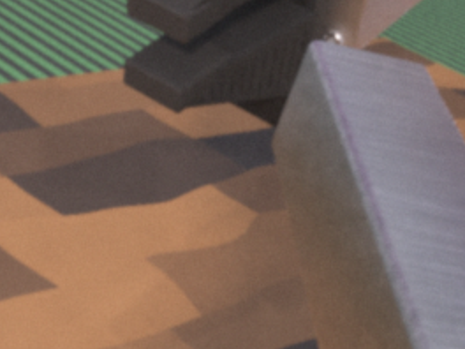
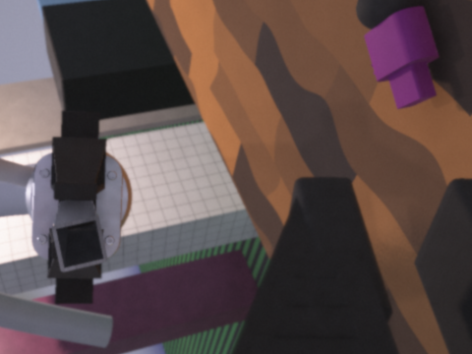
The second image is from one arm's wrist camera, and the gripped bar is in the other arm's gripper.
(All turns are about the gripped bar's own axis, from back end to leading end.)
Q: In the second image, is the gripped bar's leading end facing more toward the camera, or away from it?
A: toward
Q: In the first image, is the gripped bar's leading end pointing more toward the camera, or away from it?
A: away
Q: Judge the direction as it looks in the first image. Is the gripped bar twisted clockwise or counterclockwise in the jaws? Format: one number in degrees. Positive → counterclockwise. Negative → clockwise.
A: -14
